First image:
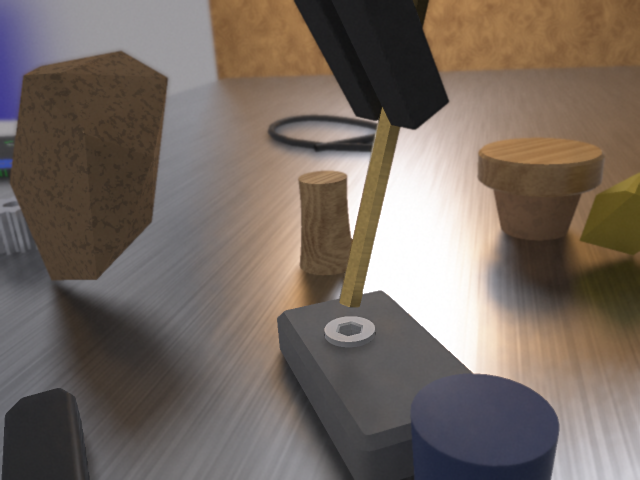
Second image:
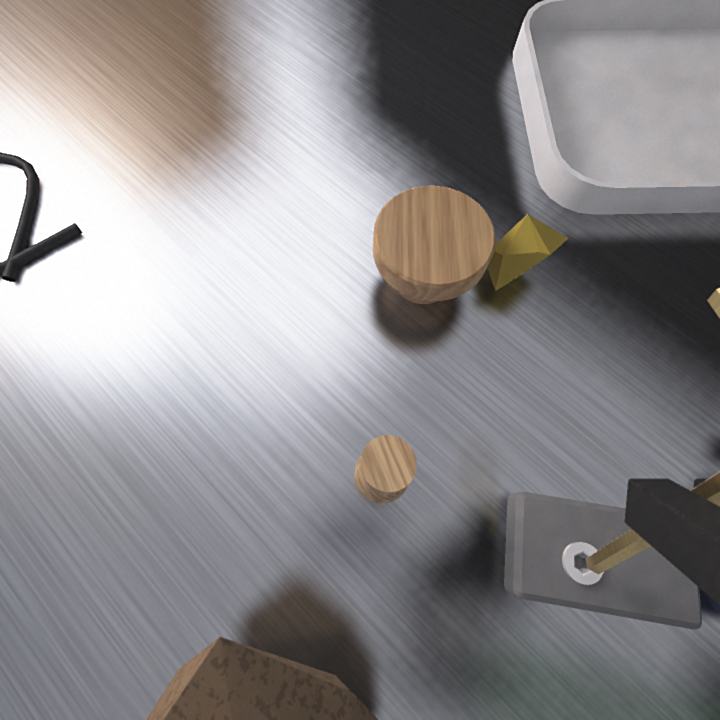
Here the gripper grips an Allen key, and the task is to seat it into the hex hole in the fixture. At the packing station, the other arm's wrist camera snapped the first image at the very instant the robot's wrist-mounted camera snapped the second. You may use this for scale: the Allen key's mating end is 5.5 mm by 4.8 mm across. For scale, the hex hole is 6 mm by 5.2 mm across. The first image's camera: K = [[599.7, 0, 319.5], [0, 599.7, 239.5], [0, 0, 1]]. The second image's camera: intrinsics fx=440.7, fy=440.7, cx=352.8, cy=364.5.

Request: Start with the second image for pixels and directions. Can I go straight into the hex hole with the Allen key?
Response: Not yet. Tilt the Allen key's back end 17.2° toward the bottom of the picture and 3.9° away from the viewer, pivoting on its tip. Twist it 9.2° clockwise, as seen from its back end. Then guide it straight in.
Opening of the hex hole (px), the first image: (349, 328)
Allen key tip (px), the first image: (349, 304)
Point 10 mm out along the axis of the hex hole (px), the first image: (347, 290)
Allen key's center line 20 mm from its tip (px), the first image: (367, 220)
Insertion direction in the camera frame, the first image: [0.06, 0.93, 0.36]
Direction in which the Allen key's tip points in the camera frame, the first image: [-0.20, 0.96, 0.20]
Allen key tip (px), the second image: (594, 564)
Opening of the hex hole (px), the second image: (584, 563)
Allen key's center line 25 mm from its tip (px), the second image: (637, 539)
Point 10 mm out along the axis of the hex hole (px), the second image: (601, 566)
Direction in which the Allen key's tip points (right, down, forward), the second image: [0.02, 0.61, 0.79]
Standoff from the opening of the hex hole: 6 mm
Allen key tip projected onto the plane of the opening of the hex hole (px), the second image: (584, 562)
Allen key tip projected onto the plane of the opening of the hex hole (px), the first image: (350, 328)
